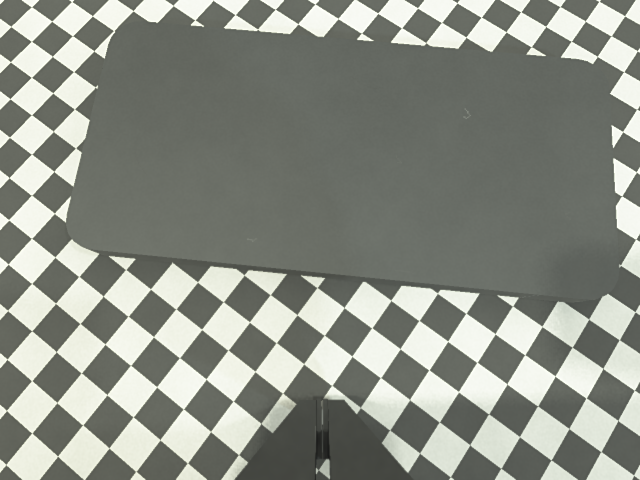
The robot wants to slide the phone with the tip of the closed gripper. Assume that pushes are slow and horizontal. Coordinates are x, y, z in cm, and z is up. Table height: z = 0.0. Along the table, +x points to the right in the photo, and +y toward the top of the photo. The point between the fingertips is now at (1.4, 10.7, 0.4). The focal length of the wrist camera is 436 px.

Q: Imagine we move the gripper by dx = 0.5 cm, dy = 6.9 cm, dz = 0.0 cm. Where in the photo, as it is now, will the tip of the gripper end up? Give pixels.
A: (340, 167)

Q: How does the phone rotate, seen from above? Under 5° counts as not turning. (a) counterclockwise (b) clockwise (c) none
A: c

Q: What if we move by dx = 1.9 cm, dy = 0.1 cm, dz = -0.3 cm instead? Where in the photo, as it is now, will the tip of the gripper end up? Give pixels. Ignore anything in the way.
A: (391, 405)

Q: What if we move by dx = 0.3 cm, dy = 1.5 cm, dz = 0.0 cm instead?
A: (332, 351)
